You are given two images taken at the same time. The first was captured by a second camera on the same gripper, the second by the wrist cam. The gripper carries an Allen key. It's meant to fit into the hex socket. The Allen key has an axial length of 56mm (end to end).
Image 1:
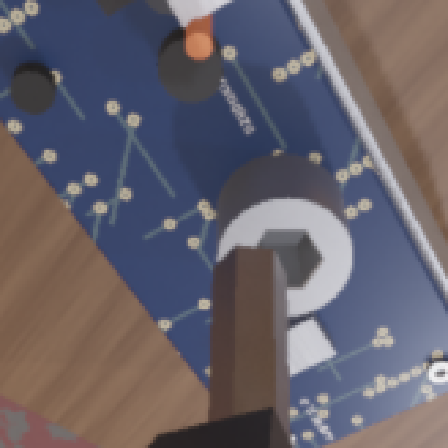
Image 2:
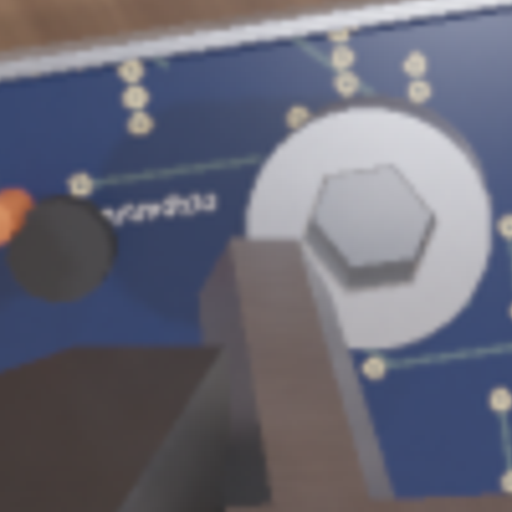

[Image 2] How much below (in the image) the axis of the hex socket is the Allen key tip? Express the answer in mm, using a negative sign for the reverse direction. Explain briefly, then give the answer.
Tip at (264, 291), hex socket at (368, 230)
Gap along the axis ≈ 10.1 mm
Pushed straight in, it lands at (277, 266)
Its miss has a component of 35.9 px down in the image
Scale that way ≈ 13.6 px/mm
Offset = 35.9 / 13.6 = 2.6 mm
Answer: 2.6

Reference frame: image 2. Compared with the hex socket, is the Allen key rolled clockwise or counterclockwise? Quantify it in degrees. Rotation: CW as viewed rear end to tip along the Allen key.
clockwise, 8°

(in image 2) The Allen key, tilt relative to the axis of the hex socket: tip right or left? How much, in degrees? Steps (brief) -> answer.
Tip at (264, 291)
30 mm back along its center line: (294, 440)
If it were straight, that would be at (212, 391)
The difference has a component of 80.0 px right
At about 18.32 px/mm, that's 80.0 / 18.32 = 4.4 mm
Its rear end leans asin(4.4 / 30) = 8° that way, so its tip points left
Answer: left, 8°

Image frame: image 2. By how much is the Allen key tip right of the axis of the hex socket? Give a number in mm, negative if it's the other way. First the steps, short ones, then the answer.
Tip at (264, 291), hex socket at (368, 230)
Gap along the axis ≈ 10.1 mm
Pushed straight in, it lands at (277, 266)
Its miss has a component of 92.0 px left
Scale that way ≈ 13.78 px/mm
Offset = 92.0 / 13.78 = 6.7 mm
Answer: -6.7

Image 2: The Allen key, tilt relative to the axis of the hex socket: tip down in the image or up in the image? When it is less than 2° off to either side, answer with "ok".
up

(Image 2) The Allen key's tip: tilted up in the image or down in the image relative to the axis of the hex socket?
up
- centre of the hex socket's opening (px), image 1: (285, 260)
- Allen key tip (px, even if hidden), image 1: (250, 268)
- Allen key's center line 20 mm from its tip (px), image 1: (249, 394)
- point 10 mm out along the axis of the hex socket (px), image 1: (289, 304)
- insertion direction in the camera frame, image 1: [-0.06, -0.71, 0.71]
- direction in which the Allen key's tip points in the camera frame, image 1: [-0.02, -0.82, 0.58]
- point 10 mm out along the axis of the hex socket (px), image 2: (362, 252)
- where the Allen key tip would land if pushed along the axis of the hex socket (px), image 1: (247, 224)

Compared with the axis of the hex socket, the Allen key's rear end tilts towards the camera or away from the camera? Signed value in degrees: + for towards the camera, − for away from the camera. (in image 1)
-10
